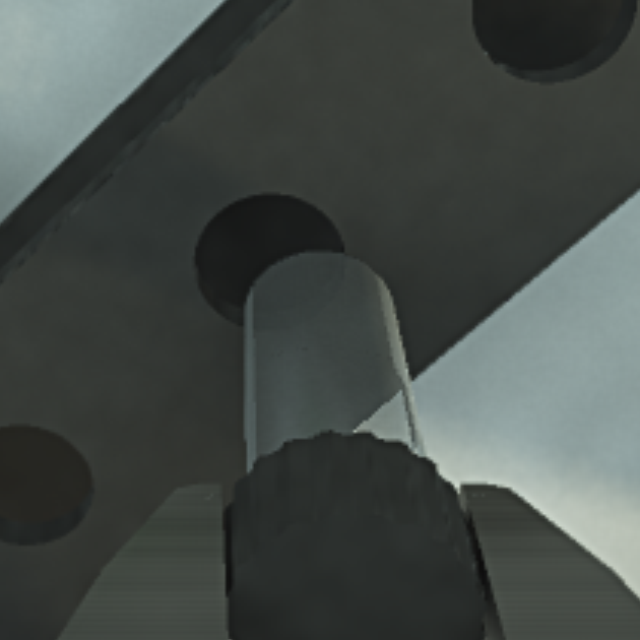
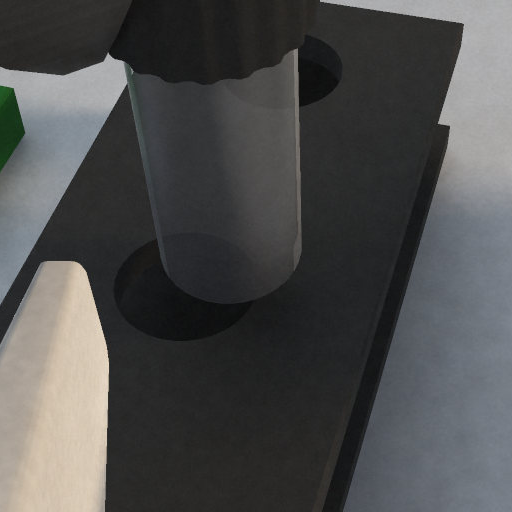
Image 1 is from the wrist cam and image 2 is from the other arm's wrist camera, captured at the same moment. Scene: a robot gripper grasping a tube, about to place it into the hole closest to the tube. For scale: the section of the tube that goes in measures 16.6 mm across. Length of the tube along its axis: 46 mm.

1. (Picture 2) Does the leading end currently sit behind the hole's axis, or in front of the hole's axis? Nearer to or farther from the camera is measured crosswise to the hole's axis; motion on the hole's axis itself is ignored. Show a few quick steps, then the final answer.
Picture 2: leading end at [231, 251], hole at [185, 284]
Picture 1: leading end at [318, 311], hole at [269, 263]
Let g be the gap along the axis, d the offset away from picture 2's camera, and s the offset to the right in picture 2
s ≈ 5.9 mm
In picture 2 it looks 3.2 mm out along the axis: 0.67 g + 0.75 d - 0.02 s = 3.2
In picture 1 it looks 6.1 mm out along the axis: 0.44 g - 0.77 d + 0.46 s = 6.1
Solving: g = 6.0 mm, d = -1.0 mm
Answer: In front

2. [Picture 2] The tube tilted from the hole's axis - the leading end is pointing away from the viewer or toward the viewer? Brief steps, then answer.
Leading end at [231, 251]
30 mm back along its center line: [210, 53]
If it were straight, that would be at [215, 38]
The difference has a component of 13.5 px toward the viewer
At about 6.45 px/mm, that's 13.5 / 6.45 = 2.1 mm
Its rear end leans asin(2.1 / 30) = 4° that way, so its leading end points away from the viewer
Answer: Away

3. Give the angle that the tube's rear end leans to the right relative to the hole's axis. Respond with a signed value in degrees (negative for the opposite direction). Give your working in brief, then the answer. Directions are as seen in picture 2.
Leading end at [231, 251]
30 mm back along its center line: [210, 53]
If it were straight, that would be at [215, 38]
The difference has a component of 6.1 px to the left
At about 10.42 px/mm, that's 6.1 / 10.42 = 0.6 mm
Its rear end leans asin(0.6 / 30) = 1° that way, so its leading end points to the right
Answer: -1

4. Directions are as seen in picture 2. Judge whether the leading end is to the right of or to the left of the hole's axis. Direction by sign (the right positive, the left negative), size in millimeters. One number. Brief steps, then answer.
Leading end at [231, 251], hole at [185, 284]
Gap along the axis ≈ 6.0 mm
Pushed straight in, it lands at [234, 285]
Its miss has a component of 48.2 px to the right
Scale that way ≈ 8.16 px/mm
Offset = 48.2 / 8.16 = 5.9 mm
Answer: 5.9
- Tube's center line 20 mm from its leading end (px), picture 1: [330, 419]
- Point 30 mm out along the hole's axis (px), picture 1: [291, 405]
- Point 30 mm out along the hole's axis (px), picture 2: [160, 88]
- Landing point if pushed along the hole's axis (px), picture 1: [313, 287]
